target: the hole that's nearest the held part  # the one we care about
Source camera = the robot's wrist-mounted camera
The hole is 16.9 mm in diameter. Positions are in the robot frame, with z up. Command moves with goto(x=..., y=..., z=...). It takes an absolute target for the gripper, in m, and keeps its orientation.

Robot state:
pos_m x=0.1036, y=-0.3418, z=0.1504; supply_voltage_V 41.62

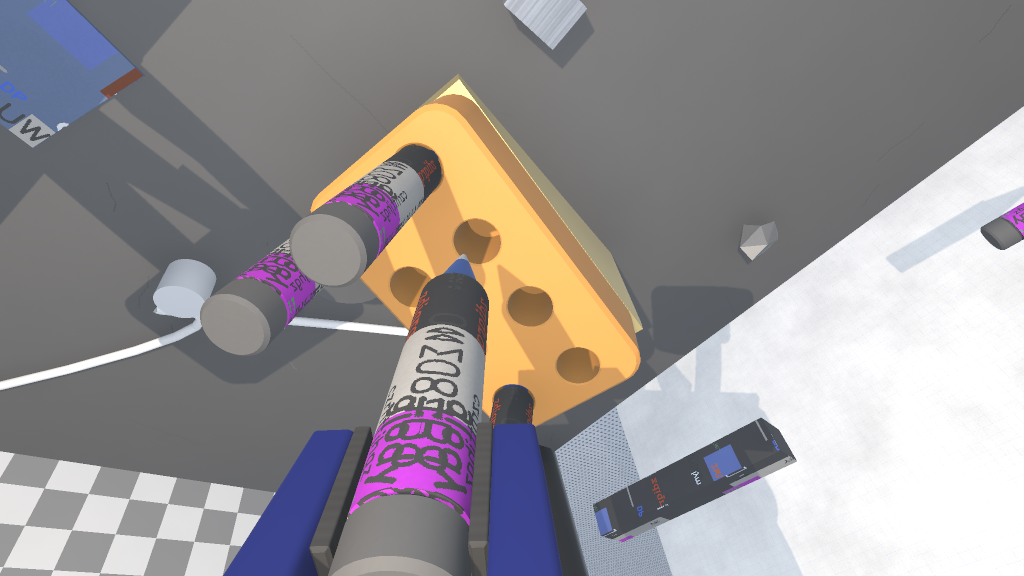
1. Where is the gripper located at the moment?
x=0.1036, y=-0.3418, z=0.1504
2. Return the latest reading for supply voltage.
41.62 V
